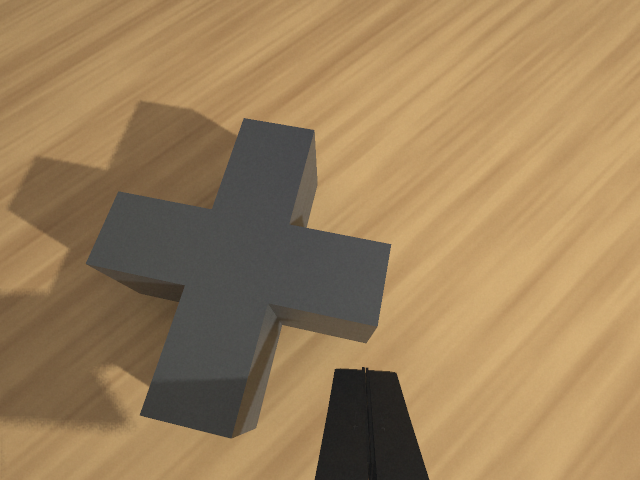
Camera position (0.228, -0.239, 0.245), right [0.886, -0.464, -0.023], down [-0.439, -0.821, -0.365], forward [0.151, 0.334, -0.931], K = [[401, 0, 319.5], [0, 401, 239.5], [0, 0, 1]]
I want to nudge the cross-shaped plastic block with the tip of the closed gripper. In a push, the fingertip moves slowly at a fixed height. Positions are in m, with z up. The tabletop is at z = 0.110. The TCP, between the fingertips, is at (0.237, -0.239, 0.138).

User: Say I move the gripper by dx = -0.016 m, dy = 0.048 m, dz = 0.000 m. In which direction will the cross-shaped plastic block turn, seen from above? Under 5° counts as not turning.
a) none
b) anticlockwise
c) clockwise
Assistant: a

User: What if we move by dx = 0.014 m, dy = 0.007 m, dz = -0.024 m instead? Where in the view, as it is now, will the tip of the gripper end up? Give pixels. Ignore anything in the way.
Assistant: (385, 342)

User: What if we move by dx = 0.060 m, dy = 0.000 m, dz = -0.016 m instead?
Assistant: (527, 287)

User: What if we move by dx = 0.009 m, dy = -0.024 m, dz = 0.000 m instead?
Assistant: (448, 457)
